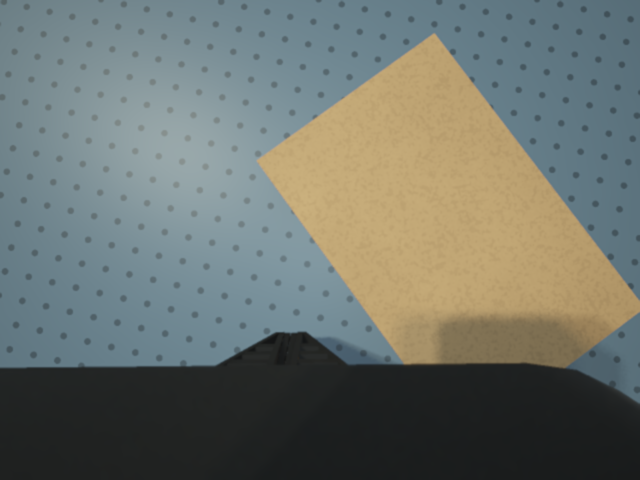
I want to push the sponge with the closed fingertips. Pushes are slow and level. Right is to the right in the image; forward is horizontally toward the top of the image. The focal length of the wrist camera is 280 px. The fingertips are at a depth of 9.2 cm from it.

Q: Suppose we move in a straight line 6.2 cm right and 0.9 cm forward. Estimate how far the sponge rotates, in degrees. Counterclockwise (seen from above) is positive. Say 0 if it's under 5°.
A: 33
